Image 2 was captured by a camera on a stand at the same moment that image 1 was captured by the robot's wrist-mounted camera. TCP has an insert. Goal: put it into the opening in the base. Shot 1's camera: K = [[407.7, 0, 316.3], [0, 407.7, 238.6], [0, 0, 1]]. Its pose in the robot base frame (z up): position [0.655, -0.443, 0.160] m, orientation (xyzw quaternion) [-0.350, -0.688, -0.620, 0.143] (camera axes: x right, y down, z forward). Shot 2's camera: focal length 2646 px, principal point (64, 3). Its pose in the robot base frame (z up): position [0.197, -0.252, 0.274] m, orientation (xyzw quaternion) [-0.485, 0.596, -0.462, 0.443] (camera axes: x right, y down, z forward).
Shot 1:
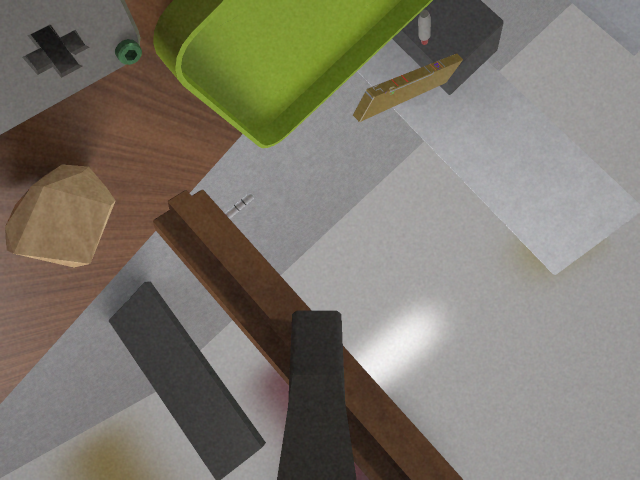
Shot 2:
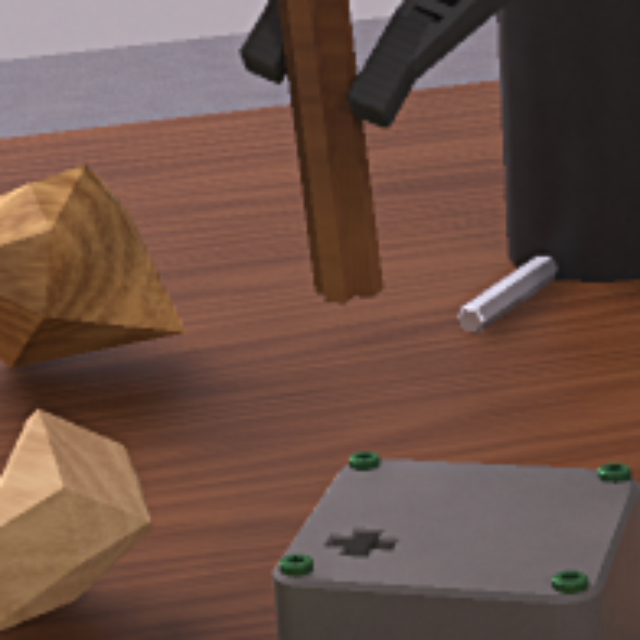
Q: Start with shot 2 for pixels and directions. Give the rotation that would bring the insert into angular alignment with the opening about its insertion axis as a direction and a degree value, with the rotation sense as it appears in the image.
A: anticlockwise 11 deg

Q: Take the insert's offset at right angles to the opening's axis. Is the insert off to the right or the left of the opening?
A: It's off to the right.

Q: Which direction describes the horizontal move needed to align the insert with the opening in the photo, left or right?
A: Left

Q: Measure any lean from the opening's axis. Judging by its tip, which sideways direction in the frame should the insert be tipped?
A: Left

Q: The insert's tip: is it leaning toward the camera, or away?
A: away

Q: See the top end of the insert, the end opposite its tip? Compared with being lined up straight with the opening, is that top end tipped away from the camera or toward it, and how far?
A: Toward the camera, 3 degrees.
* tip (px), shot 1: (178, 208)
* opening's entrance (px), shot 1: (57, 51)
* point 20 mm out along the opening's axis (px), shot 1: (100, 107)
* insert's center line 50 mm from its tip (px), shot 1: (331, 383)
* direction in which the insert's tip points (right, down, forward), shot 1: [-0.67, -0.73, 0.14]
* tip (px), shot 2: (349, 292)
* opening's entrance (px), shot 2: (362, 542)
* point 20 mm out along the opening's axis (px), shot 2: (356, 449)
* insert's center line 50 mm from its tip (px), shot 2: (319, 51)
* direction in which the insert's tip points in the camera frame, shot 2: [0.14, 0.97, 0.22]
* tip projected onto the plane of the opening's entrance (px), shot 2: (365, 543)
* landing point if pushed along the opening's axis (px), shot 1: (56, 49)

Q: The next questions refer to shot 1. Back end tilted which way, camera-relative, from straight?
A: Away from the camera.
